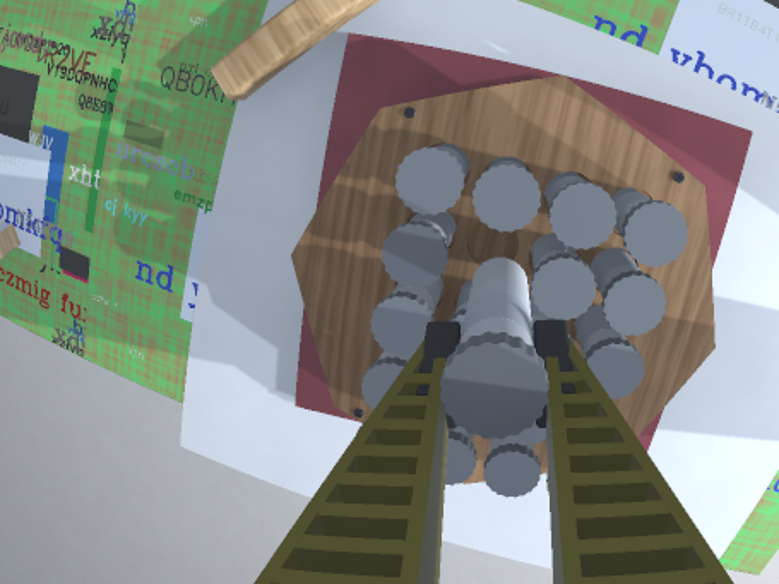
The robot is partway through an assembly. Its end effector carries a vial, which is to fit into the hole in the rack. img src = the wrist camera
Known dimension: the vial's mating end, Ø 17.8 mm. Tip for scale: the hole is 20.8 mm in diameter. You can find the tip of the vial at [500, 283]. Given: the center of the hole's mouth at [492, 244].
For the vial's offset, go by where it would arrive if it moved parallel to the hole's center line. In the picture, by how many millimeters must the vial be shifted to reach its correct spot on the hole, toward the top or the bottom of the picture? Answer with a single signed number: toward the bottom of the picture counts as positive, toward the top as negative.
-2.3 mm
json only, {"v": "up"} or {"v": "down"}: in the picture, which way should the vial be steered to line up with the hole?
{"v": "up"}
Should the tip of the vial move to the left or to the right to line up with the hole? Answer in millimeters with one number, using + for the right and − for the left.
-3.6
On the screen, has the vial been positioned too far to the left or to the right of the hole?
It has been positioned too far to the right.
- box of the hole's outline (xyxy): [467, 218, 518, 269]
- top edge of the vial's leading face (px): [500, 259]
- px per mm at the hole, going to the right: 2.5
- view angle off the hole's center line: 13°
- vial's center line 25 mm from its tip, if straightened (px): [498, 308]
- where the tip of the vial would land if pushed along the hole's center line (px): [501, 249]
